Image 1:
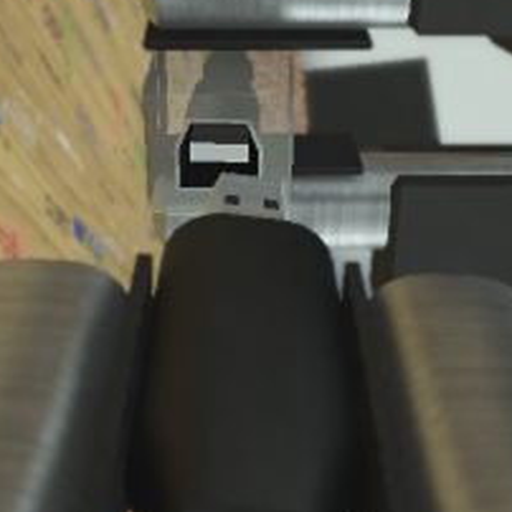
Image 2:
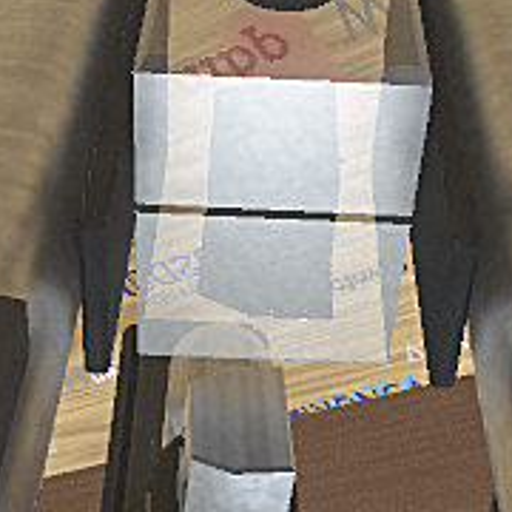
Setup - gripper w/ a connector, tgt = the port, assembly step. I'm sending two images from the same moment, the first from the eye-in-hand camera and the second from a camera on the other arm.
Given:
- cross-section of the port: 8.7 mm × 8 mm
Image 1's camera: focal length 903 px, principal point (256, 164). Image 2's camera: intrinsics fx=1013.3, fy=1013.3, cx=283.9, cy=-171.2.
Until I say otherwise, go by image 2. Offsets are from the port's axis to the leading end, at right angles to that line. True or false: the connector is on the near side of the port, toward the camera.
True
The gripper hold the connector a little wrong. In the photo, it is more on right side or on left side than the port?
Left side
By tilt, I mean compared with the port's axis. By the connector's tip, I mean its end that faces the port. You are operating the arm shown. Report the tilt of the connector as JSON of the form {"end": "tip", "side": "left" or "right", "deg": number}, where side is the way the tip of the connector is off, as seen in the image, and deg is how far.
{"end": "tip", "side": "right", "deg": 3}
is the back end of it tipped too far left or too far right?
left
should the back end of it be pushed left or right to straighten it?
right
